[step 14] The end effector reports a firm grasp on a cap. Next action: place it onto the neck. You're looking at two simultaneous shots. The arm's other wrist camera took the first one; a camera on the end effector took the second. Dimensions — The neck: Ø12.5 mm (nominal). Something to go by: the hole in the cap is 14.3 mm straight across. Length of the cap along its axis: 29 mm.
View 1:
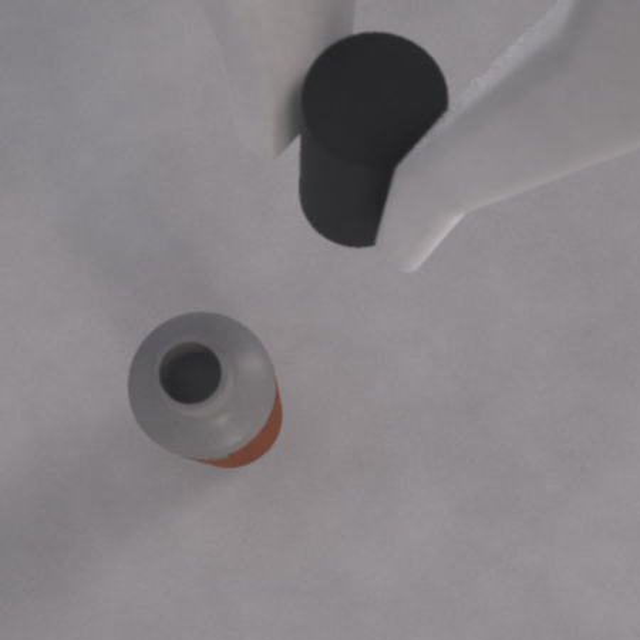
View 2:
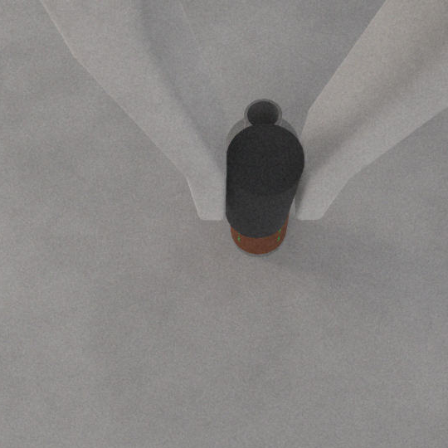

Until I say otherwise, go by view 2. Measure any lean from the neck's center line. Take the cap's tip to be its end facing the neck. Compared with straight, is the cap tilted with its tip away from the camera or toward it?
It's tilted with its tip away from the camera.
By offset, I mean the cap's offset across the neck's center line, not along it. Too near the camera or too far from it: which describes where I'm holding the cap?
Too near the camera.
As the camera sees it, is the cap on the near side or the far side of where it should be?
the near side
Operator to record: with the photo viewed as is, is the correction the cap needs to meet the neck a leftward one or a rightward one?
Rightward
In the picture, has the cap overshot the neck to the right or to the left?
It has overshot to the left.
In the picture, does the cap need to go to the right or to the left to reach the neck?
It needs to go to the right.
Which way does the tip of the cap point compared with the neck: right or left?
Left
